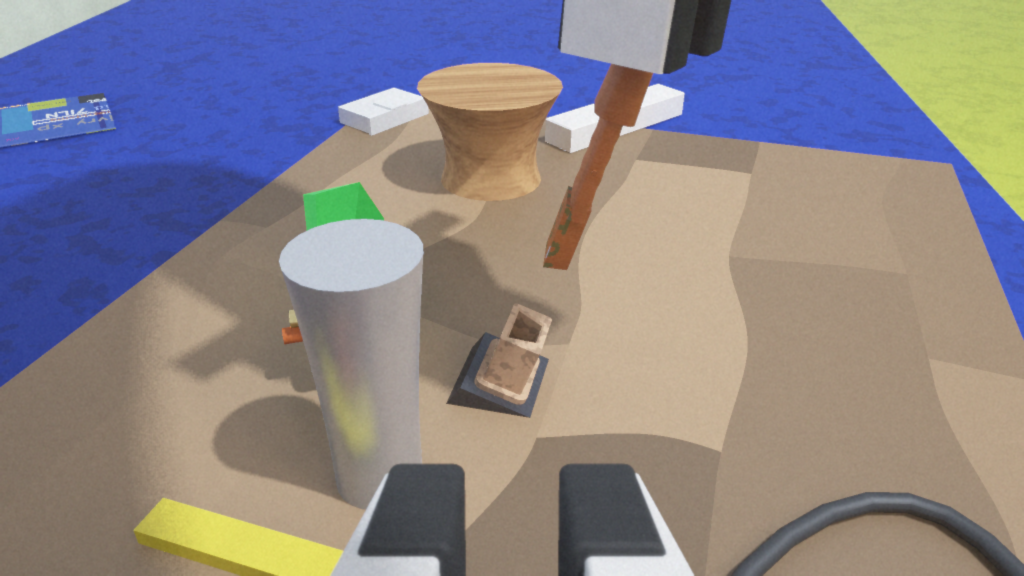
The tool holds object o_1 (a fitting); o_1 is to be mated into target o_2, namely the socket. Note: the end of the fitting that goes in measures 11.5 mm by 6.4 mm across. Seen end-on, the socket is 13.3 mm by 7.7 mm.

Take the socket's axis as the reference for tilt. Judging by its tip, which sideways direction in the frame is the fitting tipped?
Right
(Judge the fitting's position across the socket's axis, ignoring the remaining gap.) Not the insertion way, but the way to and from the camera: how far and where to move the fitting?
2.7 mm farther from the camera
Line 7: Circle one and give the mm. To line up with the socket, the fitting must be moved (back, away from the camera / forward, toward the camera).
Back, away from the camera, 2.7 mm
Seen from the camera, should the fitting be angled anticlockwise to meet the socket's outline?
No
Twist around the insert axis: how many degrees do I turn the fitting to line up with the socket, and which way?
7°, clockwise
